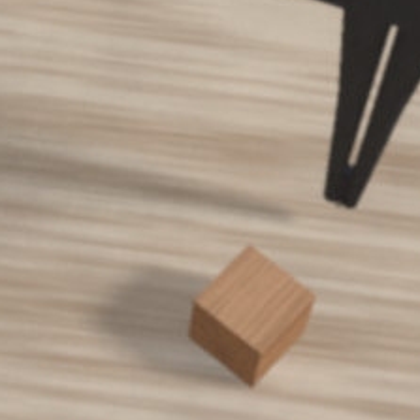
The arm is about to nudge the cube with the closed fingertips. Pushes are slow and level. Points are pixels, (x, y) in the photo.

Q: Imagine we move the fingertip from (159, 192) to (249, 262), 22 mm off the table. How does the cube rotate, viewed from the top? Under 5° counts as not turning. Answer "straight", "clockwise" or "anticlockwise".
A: clockwise
